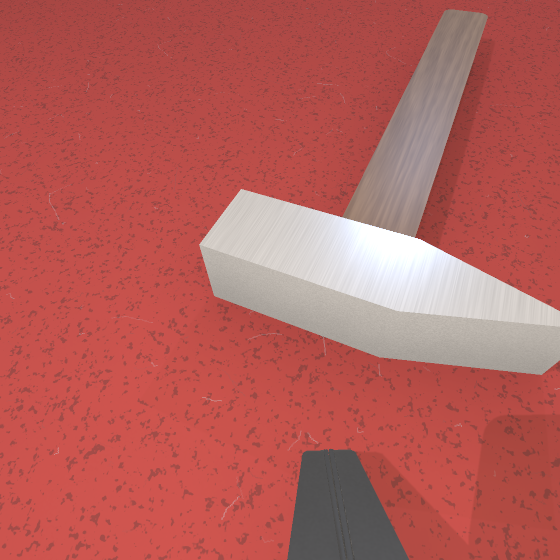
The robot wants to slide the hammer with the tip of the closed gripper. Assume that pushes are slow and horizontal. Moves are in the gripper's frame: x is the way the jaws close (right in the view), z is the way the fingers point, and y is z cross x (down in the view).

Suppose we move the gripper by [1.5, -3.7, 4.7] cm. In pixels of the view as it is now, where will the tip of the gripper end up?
[353, 276]

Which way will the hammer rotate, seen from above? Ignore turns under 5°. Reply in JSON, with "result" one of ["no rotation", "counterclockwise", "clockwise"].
{"result": "no rotation"}

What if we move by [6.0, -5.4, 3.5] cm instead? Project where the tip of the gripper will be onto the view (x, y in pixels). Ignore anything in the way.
[503, 227]

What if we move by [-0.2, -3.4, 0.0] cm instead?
[317, 339]

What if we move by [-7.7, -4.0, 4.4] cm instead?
[94, 276]

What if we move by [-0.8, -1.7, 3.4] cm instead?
[293, 343]

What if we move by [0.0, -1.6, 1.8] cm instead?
[321, 369]
